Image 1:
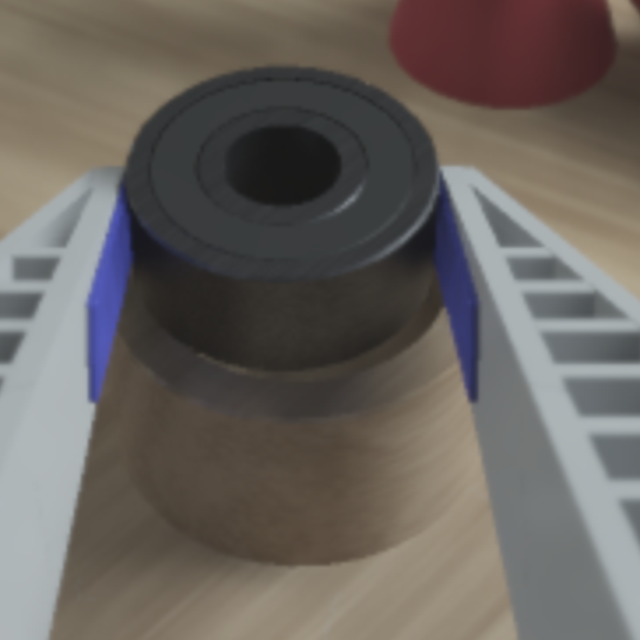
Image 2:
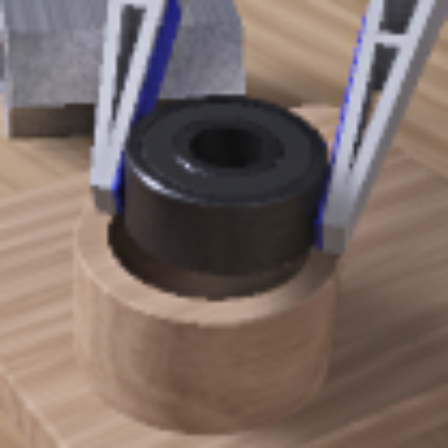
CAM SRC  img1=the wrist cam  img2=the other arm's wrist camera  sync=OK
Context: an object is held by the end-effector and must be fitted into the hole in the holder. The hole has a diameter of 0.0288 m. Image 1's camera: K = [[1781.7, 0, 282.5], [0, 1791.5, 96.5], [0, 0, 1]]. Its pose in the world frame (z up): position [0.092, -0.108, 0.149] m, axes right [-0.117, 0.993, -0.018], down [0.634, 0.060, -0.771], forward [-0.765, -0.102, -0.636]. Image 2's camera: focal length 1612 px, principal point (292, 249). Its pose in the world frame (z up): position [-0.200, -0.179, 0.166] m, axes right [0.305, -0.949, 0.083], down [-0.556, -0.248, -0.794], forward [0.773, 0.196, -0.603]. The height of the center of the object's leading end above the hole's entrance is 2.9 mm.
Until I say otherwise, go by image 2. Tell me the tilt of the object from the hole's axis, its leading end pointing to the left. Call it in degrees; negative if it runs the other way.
0

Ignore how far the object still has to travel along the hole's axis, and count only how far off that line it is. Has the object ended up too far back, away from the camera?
Yes

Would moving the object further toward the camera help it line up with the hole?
Yes

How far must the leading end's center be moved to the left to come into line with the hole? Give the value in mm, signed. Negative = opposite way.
2

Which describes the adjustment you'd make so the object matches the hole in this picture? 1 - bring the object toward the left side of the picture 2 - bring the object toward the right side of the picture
1

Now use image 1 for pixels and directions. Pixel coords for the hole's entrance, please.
(299, 265)

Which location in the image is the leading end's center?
(283, 255)

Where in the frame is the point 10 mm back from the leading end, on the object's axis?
(282, 176)

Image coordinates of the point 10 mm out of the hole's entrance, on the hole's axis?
(298, 186)

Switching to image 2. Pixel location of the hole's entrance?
(209, 236)

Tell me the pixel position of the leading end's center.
(223, 215)

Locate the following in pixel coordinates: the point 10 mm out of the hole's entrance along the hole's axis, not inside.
(213, 178)

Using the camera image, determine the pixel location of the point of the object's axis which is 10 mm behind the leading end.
(227, 155)

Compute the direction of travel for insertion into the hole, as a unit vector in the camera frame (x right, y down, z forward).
[-0.08, 0.79, 0.60]

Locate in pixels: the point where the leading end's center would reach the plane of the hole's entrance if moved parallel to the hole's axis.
(222, 231)

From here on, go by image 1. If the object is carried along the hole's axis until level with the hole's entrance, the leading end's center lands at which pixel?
(284, 277)

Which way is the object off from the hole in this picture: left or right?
left

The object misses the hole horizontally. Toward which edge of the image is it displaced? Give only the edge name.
left
